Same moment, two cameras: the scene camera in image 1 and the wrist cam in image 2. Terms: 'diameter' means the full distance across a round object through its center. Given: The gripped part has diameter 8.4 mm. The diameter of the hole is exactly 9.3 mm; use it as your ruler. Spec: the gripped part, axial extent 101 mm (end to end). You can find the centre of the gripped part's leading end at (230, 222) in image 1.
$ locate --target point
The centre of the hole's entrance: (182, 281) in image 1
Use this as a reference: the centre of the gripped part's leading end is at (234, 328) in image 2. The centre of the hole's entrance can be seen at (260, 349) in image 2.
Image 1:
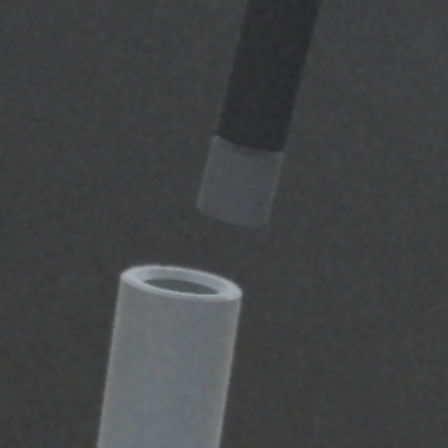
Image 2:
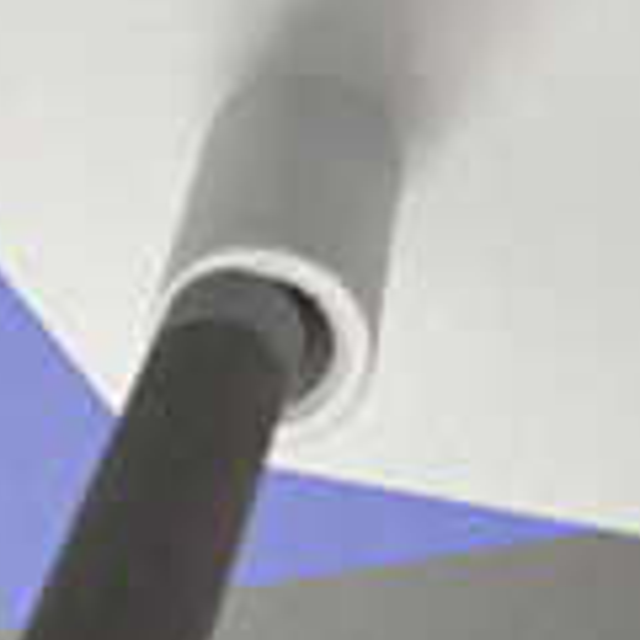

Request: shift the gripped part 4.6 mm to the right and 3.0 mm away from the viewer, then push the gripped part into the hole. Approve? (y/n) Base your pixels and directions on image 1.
No. That move goes the wrong way. Tilt the gripped part's back end 5.1° to the left and 2.9° away from the viewer, pivoting on its leading end. Shift the gripped part 4.6 mm to the left and 3.0 mm away from the viewer. Then slide it straight in.
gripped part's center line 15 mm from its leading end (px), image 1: (260, 98)
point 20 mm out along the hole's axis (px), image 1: (206, 115)
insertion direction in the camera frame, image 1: [-0.16, 0.94, 0.29]
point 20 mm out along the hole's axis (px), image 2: (226, 498)
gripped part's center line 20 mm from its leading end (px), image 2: (188, 451)
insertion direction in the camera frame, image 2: [-0.01, -0.47, 0.88]
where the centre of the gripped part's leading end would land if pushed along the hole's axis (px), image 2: (249, 270)
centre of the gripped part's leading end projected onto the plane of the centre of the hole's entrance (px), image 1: (219, 293)
